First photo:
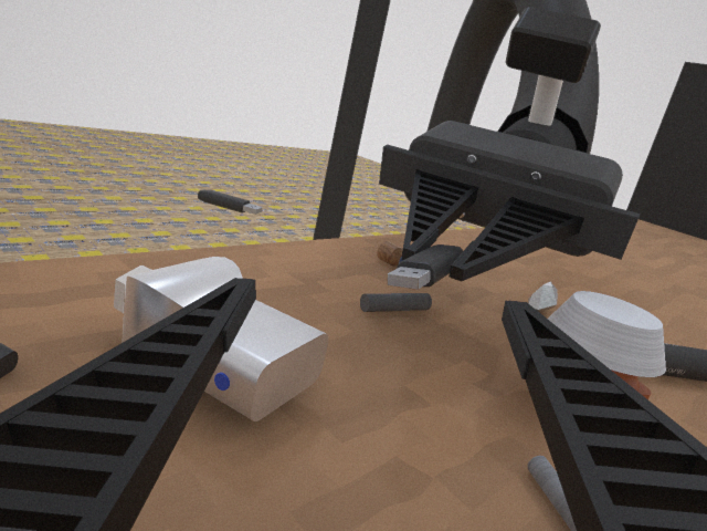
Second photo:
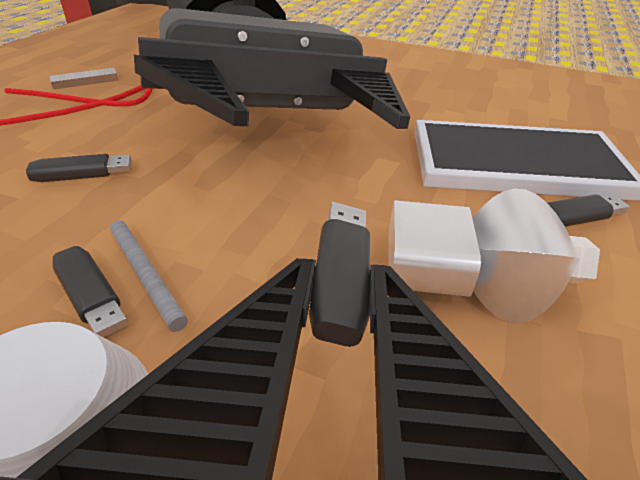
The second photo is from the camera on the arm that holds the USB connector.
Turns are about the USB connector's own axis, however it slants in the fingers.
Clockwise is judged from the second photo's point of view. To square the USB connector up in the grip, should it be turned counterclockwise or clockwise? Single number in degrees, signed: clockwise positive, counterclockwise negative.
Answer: -13
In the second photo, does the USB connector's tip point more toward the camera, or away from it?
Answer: away
